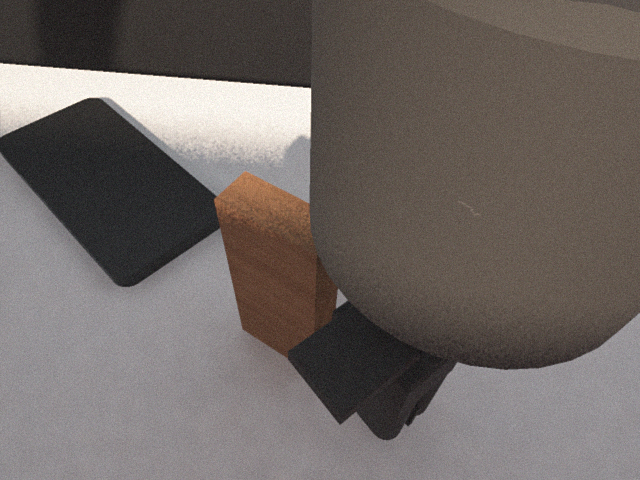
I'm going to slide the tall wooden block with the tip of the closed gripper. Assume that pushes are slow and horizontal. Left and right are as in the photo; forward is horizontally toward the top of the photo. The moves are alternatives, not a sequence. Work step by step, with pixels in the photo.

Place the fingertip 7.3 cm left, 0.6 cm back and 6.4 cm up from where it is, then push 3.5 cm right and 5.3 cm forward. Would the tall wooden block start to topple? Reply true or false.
Center of mass: [283, 286]
Path: [189, 348] to [303, 221]
The push is 7.9 cm up, and the edge of the base is 0.9 cm past the center of mass.
Tipping takes table friction over about 0.1, and most tables have more.
Answer: true

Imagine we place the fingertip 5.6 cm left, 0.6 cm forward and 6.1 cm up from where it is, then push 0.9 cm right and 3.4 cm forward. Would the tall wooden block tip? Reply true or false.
Center of mass: [283, 286]
Path: [248, 321] to [281, 241]
The push is 7.6 cm up, and the edge of the base is 0.9 cm past the center of mass.
Tipping takes table friction over about 0.1, and most tables have more.
Answer: true
